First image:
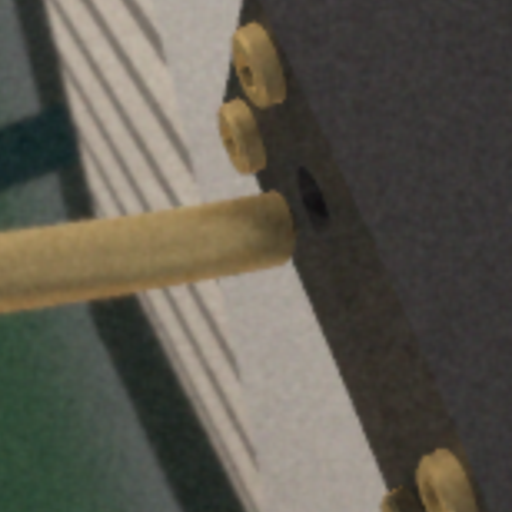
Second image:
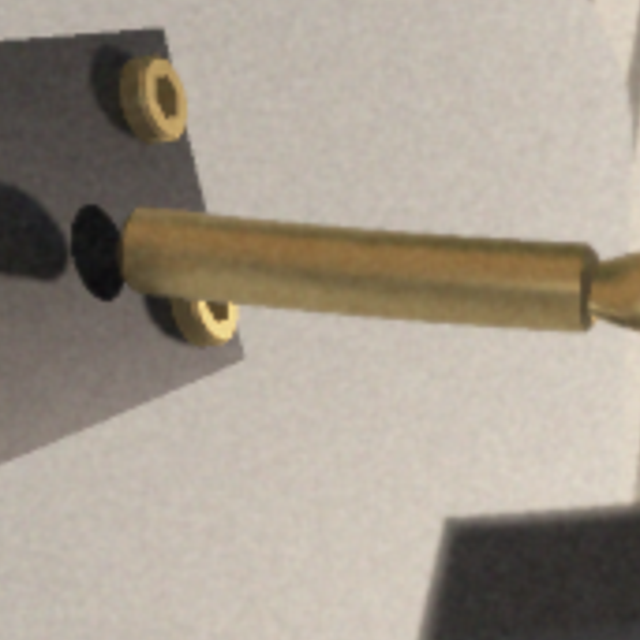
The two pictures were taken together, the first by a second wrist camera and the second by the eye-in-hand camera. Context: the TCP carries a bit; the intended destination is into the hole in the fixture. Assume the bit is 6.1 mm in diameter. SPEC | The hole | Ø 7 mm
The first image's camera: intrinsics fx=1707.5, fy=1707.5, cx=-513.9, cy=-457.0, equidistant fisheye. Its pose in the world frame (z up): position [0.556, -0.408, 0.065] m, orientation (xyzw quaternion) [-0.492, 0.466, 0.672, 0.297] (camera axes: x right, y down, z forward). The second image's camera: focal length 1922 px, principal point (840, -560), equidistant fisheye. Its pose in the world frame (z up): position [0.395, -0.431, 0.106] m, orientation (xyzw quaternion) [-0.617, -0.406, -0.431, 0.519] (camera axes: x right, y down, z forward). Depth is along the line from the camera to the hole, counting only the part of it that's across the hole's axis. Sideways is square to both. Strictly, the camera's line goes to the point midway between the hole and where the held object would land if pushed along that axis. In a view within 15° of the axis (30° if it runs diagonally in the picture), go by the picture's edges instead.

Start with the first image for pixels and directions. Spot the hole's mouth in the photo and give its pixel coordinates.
(315, 206)

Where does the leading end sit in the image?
(283, 227)

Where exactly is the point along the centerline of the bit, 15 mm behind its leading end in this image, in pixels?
(108, 257)

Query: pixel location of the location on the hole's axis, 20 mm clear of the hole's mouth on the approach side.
(82, 301)

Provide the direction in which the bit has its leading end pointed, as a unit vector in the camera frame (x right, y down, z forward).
[1.00, -0.04, 0.01]

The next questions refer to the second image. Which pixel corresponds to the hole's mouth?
(98, 252)

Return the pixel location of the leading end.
(131, 248)

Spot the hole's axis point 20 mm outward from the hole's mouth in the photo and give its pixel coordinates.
(351, 209)

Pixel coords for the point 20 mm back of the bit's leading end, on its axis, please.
(414, 276)

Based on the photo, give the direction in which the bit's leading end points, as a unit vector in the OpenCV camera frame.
[-1.00, -0.01, 0.02]

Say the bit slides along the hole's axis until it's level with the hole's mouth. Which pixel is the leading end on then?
(94, 254)

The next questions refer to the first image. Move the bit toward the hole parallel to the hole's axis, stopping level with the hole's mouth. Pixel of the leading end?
(318, 212)

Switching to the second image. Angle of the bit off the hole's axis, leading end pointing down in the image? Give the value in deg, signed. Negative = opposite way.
-15

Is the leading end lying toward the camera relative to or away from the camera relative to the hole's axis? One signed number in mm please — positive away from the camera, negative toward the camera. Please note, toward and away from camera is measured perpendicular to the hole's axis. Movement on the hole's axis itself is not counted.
-0.6

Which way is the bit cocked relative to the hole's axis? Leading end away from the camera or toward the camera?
Toward

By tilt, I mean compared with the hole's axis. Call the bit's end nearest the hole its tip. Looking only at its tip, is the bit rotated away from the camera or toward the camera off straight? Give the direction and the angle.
Toward the camera, 10°
